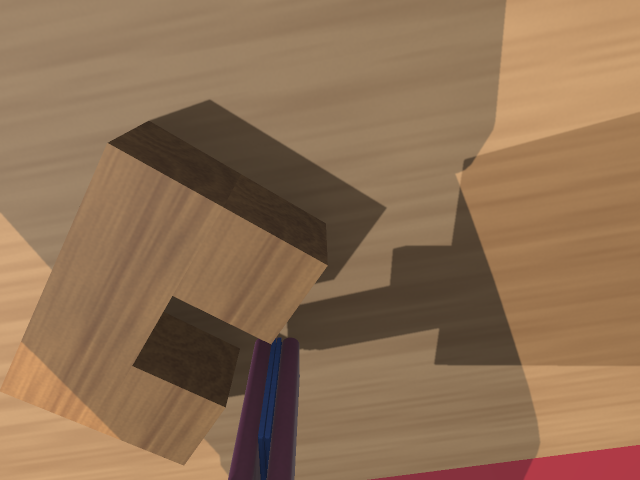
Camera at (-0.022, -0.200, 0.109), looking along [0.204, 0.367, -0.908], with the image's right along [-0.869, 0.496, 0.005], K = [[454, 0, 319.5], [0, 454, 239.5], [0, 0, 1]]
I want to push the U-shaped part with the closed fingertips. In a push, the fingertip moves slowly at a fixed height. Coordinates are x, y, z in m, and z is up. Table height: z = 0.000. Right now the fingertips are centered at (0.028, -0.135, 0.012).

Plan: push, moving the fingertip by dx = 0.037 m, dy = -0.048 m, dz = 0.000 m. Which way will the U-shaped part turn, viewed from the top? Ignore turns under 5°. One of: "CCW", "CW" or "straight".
CW

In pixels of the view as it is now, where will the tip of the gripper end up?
(47, 287)

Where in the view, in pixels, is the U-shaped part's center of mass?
(158, 300)

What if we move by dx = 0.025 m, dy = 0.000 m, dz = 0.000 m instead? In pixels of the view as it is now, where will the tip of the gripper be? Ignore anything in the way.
(202, 395)
